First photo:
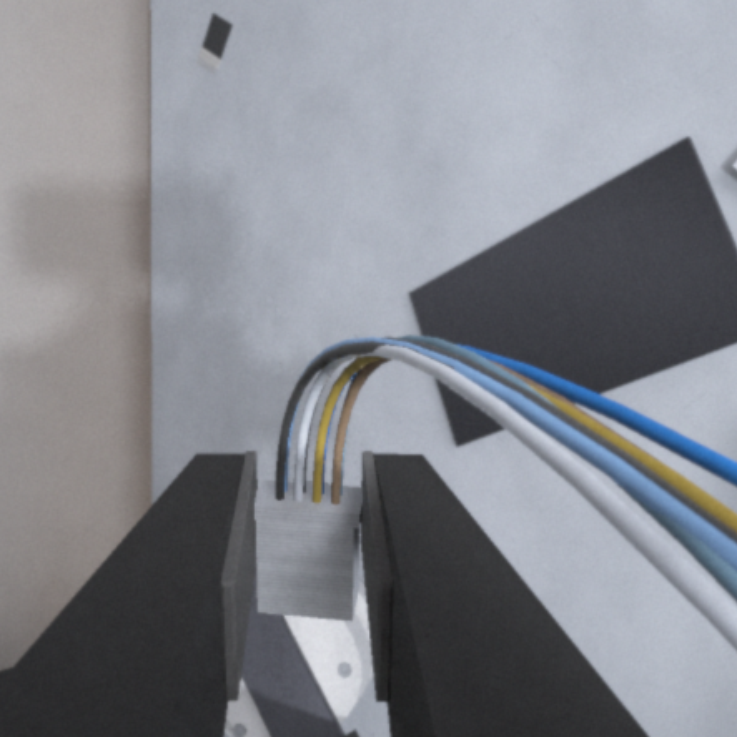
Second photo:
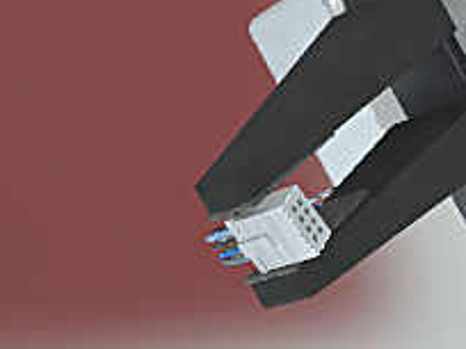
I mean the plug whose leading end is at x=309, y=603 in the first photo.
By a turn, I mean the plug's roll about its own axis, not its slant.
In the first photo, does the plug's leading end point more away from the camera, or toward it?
Away
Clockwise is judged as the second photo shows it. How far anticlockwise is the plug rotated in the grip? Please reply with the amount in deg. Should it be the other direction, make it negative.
+9
